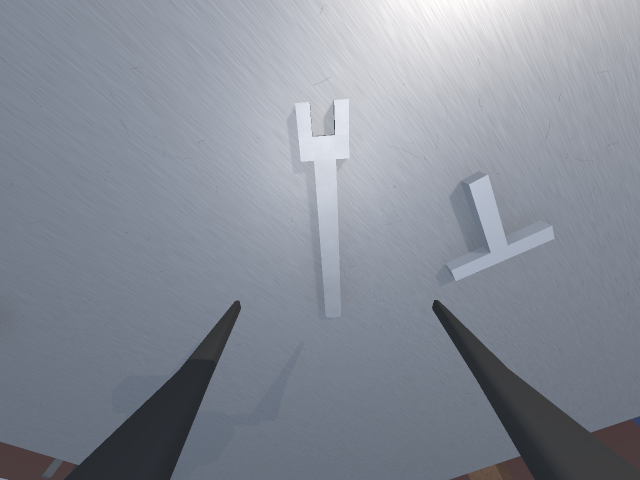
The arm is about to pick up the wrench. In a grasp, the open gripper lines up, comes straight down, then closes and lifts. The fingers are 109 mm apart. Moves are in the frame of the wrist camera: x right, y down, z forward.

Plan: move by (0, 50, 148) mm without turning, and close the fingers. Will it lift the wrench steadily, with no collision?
No.

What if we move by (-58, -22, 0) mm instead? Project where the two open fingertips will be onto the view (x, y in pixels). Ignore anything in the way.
(137, 264) and (330, 264)

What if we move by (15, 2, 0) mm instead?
(266, 307) and (458, 307)

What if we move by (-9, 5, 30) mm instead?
(242, 299) and (398, 298)

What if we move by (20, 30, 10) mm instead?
(278, 348) and (457, 348)

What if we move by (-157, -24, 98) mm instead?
(116, 252) and (226, 252)

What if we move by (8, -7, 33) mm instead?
(267, 281) and (420, 280)

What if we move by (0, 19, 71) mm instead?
(268, 303) and (392, 303)
